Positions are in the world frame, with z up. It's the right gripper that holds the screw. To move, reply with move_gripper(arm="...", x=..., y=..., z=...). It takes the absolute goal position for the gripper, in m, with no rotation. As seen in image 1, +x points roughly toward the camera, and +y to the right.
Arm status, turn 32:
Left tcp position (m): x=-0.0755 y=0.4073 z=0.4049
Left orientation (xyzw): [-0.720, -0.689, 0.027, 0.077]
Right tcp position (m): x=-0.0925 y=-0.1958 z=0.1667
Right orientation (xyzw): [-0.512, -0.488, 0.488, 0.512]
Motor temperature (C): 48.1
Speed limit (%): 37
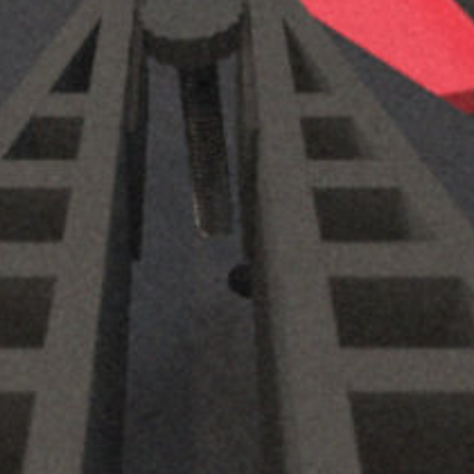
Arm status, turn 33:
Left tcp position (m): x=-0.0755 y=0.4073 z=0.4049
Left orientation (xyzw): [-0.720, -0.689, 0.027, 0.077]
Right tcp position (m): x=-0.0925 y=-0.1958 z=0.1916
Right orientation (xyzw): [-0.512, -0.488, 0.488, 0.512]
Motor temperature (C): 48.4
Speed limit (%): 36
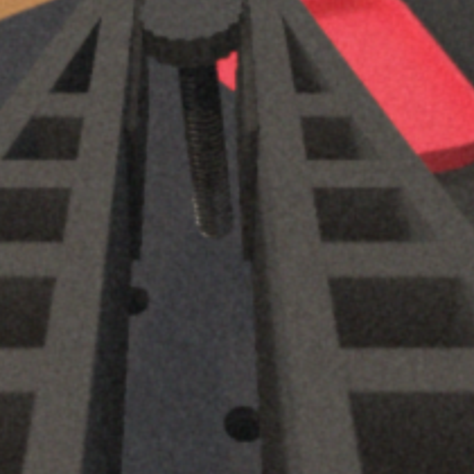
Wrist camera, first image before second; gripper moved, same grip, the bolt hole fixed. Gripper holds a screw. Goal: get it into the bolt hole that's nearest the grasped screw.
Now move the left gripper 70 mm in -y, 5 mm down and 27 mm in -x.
move_gripper(arm="left", x=-0.1025, y=0.3373, z=0.3999)
